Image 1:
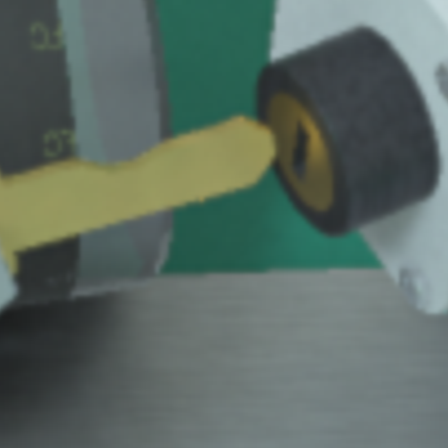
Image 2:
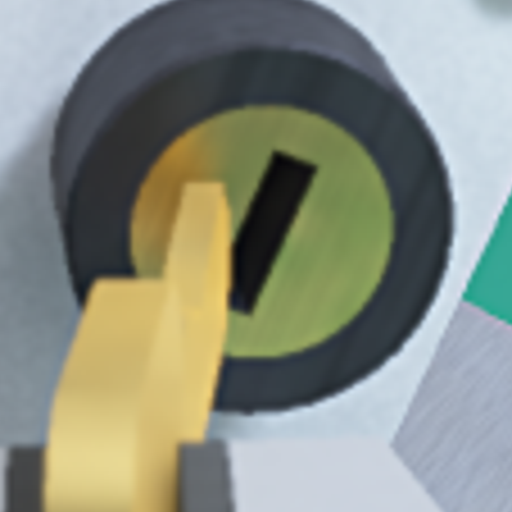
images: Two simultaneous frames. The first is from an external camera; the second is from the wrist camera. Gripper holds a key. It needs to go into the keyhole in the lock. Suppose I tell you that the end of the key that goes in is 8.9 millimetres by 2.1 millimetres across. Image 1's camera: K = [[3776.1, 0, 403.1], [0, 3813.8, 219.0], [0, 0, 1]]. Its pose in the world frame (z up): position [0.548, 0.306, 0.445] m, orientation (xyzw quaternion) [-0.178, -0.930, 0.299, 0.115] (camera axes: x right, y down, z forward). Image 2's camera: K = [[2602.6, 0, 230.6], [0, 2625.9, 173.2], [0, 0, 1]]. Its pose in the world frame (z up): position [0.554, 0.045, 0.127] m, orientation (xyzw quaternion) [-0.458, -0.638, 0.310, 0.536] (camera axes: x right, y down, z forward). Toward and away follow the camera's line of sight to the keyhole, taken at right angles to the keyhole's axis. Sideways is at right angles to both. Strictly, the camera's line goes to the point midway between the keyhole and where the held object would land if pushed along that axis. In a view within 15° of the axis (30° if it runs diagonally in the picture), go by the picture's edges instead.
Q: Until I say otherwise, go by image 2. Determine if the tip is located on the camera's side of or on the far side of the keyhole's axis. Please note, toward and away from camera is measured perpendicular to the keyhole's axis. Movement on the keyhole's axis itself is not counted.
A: Camera's side
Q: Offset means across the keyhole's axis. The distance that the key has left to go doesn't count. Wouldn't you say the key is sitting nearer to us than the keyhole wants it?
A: Yes
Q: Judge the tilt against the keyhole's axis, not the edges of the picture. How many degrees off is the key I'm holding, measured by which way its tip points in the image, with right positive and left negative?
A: 10.2°
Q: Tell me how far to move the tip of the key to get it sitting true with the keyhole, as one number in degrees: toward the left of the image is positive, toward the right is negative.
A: 10.2°
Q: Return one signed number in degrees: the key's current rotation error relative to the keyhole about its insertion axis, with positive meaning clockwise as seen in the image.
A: -24.8
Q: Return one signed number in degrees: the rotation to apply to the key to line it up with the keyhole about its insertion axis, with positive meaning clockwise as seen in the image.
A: 24.8
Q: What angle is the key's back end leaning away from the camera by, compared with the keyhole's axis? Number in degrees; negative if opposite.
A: -5.0
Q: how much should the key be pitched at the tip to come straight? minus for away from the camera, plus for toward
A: +5.0°
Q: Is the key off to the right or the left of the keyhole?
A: It's off to the left.
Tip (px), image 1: [271, 141]
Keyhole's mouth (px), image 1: [300, 151]
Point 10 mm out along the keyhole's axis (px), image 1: [228, 182]
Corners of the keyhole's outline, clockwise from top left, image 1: [298, 117], [310, 134], [303, 184], [291, 167]
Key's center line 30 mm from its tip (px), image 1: [31, 207]
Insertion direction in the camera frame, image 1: [0.84, -0.37, 0.39]
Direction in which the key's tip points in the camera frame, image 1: [0.93, -0.26, 0.25]
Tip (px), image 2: [209, 233]
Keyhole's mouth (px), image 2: [262, 233]
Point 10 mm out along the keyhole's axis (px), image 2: [288, 295]
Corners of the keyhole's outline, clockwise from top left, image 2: [274, 148], [319, 166], [250, 317], [205, 300]
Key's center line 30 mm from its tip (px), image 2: [157, 443]
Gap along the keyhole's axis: 2 mm
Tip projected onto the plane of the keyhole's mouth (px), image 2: [205, 221]
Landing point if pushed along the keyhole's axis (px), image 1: [286, 134]
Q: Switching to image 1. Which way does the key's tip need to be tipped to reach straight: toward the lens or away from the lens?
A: Away from the lens, by 8.7°.
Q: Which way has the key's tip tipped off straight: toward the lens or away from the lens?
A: Toward the lens, by 8.7°.
